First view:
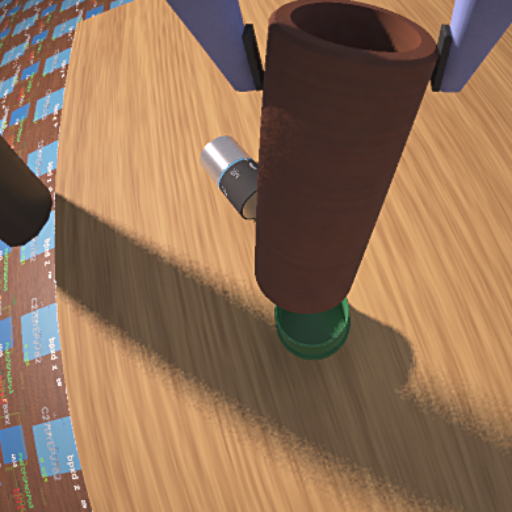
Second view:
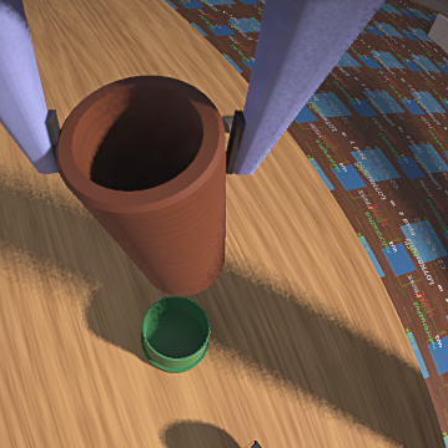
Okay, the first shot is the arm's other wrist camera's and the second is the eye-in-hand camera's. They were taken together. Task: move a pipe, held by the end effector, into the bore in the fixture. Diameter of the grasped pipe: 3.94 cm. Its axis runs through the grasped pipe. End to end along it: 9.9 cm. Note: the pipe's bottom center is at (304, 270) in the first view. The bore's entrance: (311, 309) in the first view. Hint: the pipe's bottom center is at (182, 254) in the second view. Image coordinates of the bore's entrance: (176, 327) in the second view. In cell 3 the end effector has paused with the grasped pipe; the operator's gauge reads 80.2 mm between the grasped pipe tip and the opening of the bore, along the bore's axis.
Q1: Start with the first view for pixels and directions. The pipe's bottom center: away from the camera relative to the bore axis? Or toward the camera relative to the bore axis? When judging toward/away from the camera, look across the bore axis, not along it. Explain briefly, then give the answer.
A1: The first view: bottom at (304, 270), bore at (311, 309)
The second view: bottom at (182, 254), bore at (176, 327)
Let g be the gap along the axis, d the offset away from the first view's camera, and s the offset to the right in the first view
s ≈ -1.4 mm
In the first view it looks 15.9 mm out along the axis: 0.3 g + 0.95 d + 0.01 s = 15.9
In the second view it looks 33.8 mm out along the axis: 0.32 g - 0.92 d - 0.25 s = 33.8
Solving: g = 80.0 mm, d = -8.5 mm
Final answer: toward

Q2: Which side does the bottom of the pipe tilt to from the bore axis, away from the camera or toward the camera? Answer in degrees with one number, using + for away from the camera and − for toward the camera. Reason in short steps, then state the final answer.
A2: If it were straight, the pipe would be seen about 23° from end-on
It's seen about 35° from end-on
Its upper end leans 35 - 23 = 12° away from the camera, so its bottom points toward the camera
Final answer: -12

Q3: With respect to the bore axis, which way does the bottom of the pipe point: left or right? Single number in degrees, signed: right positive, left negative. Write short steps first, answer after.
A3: Bottom at (304, 270)
50 mm back along its center line: (323, 176)
If it were straight, that would be at (296, 201)
The difference has a component of 30.0 px right
At about 3.42 px/mm, that's 30.0 / 3.42 = 8.8 mm
Its upper end leans asin(8.8 / 50) = 10° that way, so its bottom points left
Final answer: -10
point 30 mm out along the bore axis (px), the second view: (178, 310)
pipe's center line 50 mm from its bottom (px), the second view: (167, 213)
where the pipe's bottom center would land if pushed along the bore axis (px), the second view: (176, 314)
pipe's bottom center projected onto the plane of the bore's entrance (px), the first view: (311, 324)

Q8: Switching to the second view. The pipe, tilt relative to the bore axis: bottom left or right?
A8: right

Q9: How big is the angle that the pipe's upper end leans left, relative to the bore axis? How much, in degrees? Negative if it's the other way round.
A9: 7
